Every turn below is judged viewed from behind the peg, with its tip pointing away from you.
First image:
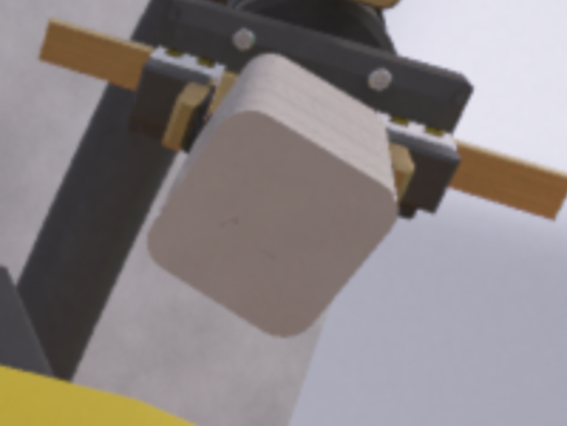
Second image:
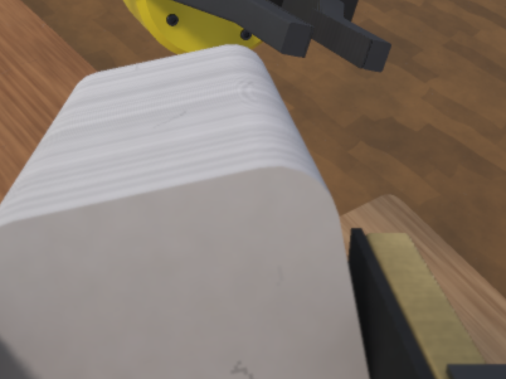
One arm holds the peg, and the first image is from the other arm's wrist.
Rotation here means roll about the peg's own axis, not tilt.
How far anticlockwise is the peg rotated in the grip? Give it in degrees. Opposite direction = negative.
14

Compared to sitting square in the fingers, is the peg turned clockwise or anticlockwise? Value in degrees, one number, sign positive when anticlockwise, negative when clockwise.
14

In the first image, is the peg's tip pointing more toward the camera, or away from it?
toward
